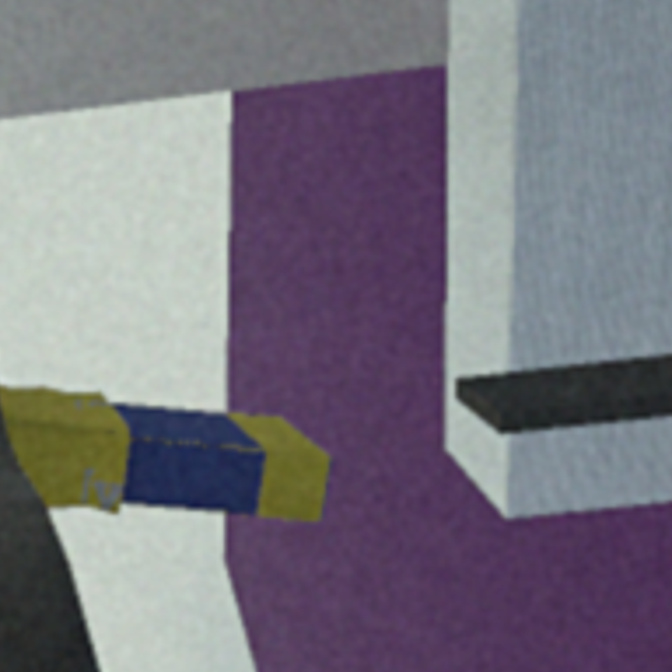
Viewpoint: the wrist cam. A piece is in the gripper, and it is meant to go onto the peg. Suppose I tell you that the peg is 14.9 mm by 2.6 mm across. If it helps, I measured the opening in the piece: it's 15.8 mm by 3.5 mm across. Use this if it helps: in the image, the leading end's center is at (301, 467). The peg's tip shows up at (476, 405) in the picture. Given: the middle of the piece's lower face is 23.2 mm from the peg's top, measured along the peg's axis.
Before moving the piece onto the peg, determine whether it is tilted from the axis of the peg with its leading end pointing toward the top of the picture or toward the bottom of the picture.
Down

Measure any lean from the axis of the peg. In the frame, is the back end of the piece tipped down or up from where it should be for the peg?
up

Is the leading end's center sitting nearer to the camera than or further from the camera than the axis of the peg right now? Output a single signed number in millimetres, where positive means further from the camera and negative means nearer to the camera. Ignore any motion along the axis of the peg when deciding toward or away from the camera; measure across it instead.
-14

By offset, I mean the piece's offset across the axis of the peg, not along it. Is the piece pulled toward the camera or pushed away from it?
pulled

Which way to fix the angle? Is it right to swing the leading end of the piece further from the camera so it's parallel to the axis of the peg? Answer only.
No

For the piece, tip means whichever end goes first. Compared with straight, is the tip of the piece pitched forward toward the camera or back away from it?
The tip is pitched back away from the camera.

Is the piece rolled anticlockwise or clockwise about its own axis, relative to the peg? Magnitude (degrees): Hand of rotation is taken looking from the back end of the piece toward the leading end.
4.3 degrees anticlockwise

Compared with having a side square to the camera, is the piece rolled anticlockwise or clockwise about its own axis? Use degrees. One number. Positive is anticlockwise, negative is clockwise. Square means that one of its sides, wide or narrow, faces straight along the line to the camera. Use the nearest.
-12.5

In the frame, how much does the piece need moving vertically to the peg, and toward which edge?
5 mm, toward the top edge

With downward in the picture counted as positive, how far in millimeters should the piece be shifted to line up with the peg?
-5 mm

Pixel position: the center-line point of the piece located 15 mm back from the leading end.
(160, 454)

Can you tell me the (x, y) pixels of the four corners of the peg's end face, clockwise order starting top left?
(454, 377), (499, 412), (500, 435), (454, 398)

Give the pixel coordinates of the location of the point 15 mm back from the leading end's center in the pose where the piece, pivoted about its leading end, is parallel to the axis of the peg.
(158, 482)

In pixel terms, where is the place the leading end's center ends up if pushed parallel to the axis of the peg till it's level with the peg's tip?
(526, 443)
